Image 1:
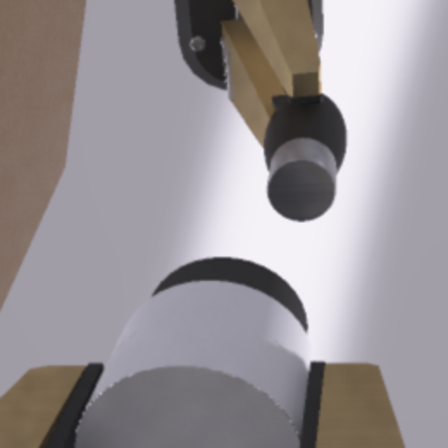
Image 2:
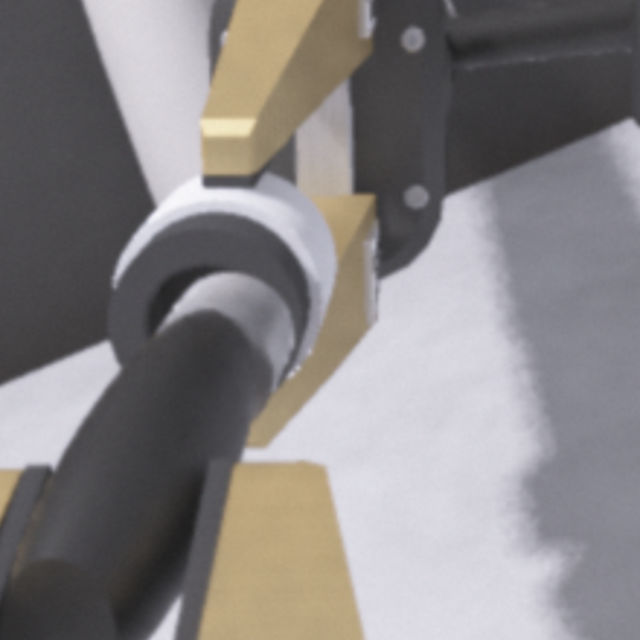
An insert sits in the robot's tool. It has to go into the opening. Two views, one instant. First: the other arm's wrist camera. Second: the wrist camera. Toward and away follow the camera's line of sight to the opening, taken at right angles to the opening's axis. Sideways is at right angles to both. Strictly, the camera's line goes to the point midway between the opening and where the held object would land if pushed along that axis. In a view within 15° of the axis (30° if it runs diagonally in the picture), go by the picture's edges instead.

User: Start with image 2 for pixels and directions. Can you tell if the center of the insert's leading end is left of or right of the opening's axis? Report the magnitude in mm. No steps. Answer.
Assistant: Right, 3.1 mm

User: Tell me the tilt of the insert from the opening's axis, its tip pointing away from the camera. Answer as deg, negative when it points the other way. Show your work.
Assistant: Tip at [234, 329]
30 mm back along its center line: [145, 483]
If it were straight, that would be at [168, 462]
The difference has a component of 30.5 px away from the camera
At about 12.22 px/mm, that's 30.5 / 12.22 = 2.5 mm
Its back end leans asin(2.5 / 30) = 5° that way, so its tip points toward the camera
Answer: -5

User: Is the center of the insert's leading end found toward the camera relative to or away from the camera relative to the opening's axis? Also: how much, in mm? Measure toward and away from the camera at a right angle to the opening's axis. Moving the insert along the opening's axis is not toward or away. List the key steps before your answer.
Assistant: Image 2: tip at [234, 329], opening at [205, 324]
Image 1: tip at [301, 191], opening at [227, 326]
Let g be the gap along the axis, d the offset away from image 2's camera, and s the offset to the right in image 2
s ≈ 3.1 mm
In image 2 it looks -0.9 mm out along the axis: 0.38 g + 0.93 d - 0.02 s = -0.9
In image 1 it looks 24.5 mm out along the axis: 0.61 g - 0.57 d + 0.55 s = 24.5
Solving: g = 26.4 mm, d = -11.7 mm
Answer: Toward, 11.7 mm

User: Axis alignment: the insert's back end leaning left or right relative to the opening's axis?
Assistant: Left

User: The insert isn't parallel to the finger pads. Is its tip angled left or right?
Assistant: Right

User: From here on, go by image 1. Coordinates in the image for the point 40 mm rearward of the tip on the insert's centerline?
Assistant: [307, 118]

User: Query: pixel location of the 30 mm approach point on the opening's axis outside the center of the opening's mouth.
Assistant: [257, 223]

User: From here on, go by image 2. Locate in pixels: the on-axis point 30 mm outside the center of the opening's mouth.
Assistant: [146, 429]

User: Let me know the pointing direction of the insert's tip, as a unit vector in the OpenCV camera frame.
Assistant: [0.07, -0.17, 0.98]

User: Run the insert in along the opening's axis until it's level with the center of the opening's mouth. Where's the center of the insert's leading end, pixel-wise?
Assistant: [272, 252]

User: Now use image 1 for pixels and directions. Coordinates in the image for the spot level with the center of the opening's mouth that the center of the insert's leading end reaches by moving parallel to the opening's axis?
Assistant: [284, 276]

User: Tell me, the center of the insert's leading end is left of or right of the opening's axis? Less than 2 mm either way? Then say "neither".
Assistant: Right
